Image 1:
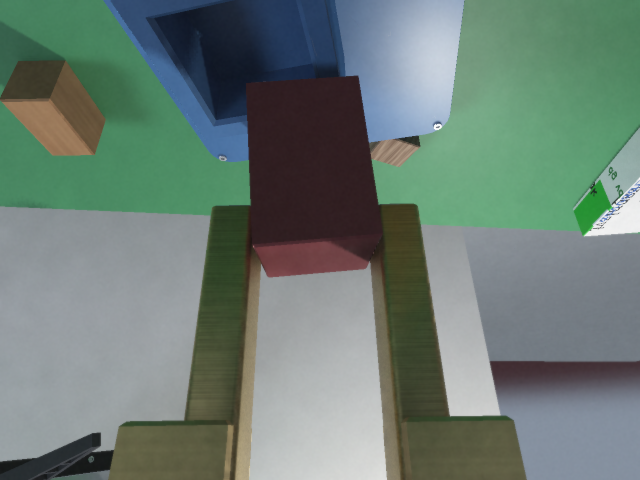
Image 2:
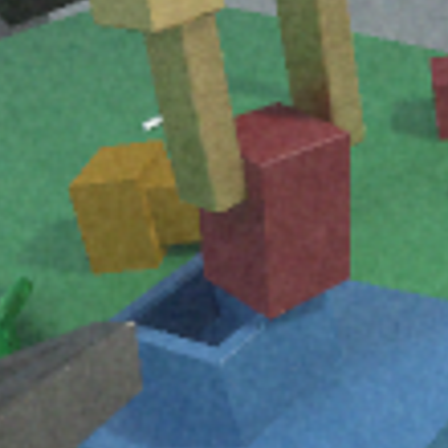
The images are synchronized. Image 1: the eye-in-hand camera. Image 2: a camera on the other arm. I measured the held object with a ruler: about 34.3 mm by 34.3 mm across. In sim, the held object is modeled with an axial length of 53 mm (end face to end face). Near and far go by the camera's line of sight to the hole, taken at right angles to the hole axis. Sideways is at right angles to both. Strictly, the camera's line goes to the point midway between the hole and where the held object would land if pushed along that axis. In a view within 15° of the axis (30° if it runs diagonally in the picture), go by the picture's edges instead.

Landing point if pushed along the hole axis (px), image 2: (278, 289)

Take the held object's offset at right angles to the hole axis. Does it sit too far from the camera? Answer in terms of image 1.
Yes.
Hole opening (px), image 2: (211, 299)

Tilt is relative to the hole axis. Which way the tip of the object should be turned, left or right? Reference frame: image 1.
It should be turned to the right.

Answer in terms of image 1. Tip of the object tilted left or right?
Left

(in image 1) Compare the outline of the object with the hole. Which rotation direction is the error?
Clockwise

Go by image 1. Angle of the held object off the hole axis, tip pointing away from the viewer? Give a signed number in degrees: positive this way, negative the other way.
-7

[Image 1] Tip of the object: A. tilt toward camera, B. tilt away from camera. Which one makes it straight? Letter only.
B
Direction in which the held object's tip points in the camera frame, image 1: [-0.09, -0.94, 0.33]
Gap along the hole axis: 3.7 mm
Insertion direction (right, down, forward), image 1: [-0.01, -0.89, 0.46]
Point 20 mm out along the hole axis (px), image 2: (197, 246)
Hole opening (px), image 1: (247, 68)
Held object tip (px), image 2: (276, 279)
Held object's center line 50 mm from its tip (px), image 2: (271, 138)
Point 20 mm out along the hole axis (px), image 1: (242, 115)
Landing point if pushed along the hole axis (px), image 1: (303, 105)
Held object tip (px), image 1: (303, 113)
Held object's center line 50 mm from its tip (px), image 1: (316, 250)
